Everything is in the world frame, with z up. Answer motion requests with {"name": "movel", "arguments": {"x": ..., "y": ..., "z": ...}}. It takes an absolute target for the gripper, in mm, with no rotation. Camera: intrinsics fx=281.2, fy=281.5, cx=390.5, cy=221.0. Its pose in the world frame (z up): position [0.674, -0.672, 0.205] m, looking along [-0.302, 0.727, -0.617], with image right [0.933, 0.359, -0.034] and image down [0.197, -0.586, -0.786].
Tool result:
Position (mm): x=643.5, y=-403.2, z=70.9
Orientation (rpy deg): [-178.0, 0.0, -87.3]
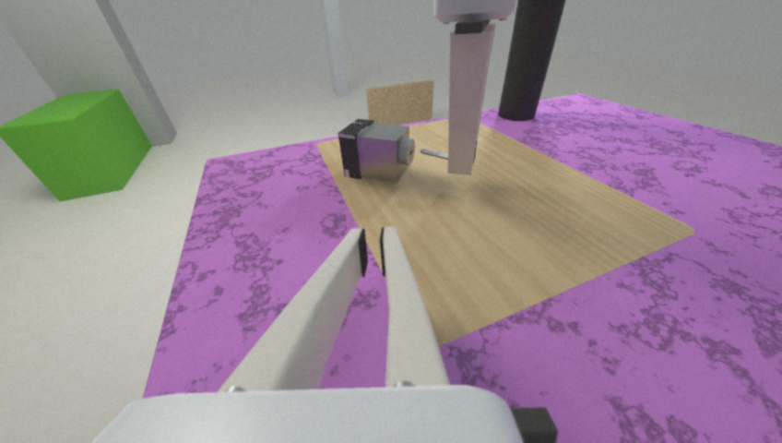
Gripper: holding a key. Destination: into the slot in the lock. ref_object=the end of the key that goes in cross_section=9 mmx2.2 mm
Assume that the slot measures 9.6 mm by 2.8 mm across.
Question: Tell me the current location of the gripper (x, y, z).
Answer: x=643.5, y=-403.2, z=70.9
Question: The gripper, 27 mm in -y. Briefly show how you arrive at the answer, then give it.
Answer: Now at x=643.5, y=-403.2, z=70.9
Move by x=0.0, y=-27.0, z=0.0
x: 643.5 + 0.0 = 643.5
y: -403.2 - 27.0 = -430.2
z: 70.9 + 0.0 = 70.9
So: {"name": "movel", "arguments": {"x": 643.5, "y": -430.2, "z": 70.9}}
